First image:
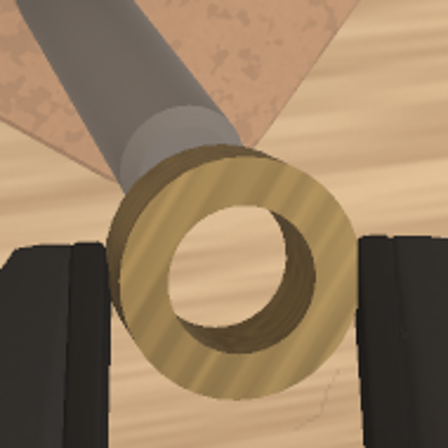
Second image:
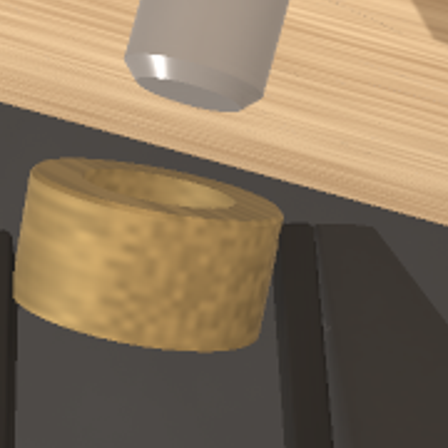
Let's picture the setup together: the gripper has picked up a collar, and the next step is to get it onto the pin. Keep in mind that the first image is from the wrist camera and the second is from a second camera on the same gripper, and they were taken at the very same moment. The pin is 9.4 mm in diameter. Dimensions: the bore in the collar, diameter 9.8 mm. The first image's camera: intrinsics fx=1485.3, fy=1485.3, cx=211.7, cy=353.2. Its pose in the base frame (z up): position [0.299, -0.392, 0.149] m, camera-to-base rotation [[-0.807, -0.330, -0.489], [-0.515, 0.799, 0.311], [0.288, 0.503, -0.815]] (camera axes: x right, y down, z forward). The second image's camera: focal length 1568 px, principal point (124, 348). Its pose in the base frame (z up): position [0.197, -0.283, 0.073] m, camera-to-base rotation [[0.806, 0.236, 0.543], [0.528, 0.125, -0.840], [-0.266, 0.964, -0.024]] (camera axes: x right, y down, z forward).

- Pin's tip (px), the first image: (186, 172)
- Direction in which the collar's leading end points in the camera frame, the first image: [-0.19, -0.24, 0.95]
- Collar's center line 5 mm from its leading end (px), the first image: (232, 272)
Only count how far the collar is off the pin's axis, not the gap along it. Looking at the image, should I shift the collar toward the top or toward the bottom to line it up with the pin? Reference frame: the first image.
Shift it toward the top of the image.
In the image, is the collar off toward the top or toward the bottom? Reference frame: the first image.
Bottom
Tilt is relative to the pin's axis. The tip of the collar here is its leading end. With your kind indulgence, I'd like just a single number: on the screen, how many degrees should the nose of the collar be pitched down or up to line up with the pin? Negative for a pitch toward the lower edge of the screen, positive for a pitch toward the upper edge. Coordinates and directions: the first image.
+17°
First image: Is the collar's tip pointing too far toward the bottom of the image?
Yes
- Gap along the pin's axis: 6.8 mm
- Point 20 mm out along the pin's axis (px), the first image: (276, 303)
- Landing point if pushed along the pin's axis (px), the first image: (191, 217)
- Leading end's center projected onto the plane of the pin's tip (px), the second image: (187, 83)
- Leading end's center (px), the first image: (218, 259)
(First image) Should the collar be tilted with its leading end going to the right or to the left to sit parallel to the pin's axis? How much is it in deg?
5 degrees left
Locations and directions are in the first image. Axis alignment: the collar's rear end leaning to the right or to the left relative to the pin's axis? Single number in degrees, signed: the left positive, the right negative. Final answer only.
+5
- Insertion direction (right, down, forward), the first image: [-0.29, -0.50, 0.81]
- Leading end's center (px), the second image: (158, 188)
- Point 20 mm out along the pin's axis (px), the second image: (106, 391)
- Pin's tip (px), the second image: (188, 95)
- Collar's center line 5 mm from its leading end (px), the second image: (143, 264)
